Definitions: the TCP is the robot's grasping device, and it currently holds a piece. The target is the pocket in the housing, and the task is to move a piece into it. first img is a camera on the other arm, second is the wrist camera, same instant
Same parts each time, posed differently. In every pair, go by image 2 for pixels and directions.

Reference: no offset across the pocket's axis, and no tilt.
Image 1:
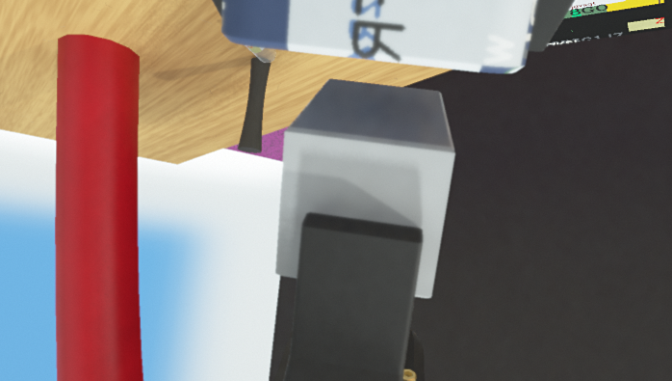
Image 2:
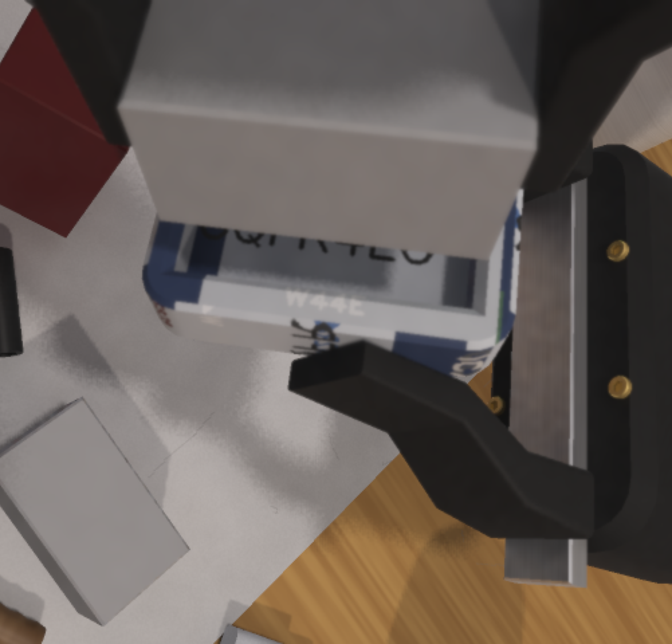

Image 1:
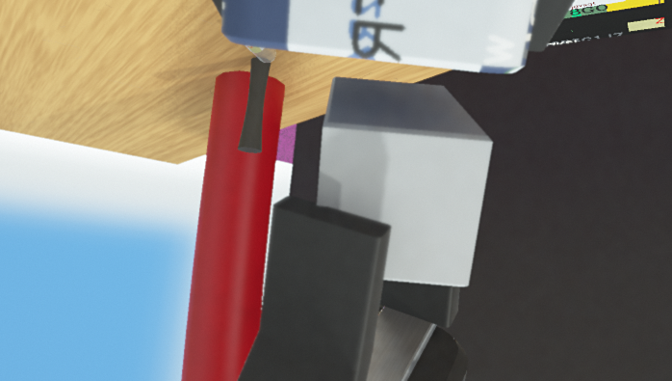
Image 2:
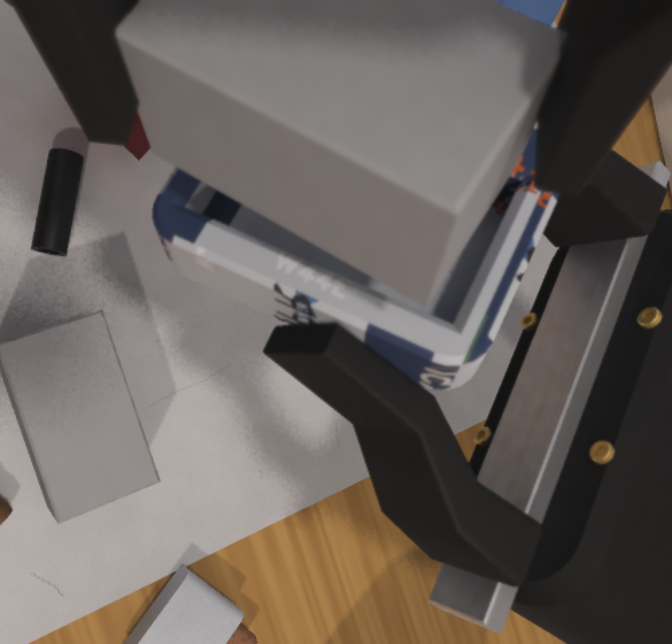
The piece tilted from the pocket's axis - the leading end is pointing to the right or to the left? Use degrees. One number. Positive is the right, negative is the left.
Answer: -1
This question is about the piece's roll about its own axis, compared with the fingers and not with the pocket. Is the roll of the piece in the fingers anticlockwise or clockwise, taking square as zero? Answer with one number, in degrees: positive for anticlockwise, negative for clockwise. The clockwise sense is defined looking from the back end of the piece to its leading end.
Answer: -24
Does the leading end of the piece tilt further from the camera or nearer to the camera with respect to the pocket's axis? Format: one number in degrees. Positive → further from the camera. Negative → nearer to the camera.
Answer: 1
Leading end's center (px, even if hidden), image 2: [332, 159]

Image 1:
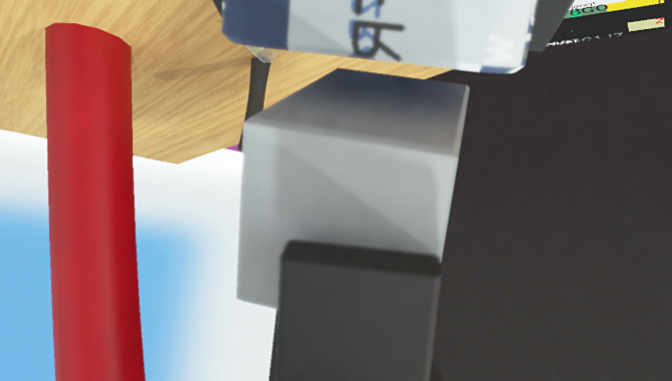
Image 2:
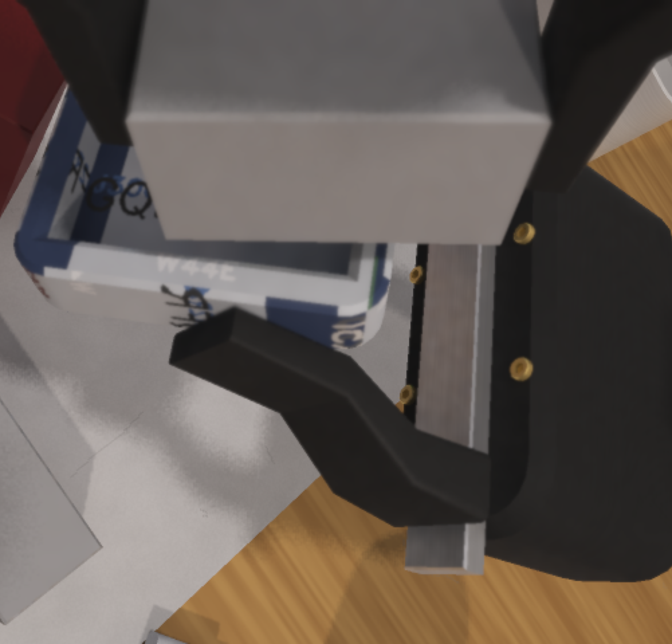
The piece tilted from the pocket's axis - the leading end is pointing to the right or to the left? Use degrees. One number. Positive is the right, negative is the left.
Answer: 0
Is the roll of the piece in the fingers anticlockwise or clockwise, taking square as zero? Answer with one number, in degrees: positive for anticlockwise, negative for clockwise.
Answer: 7
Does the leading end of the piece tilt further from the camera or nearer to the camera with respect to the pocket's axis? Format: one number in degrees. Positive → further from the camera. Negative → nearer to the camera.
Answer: 0
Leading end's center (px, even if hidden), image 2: [332, 165]
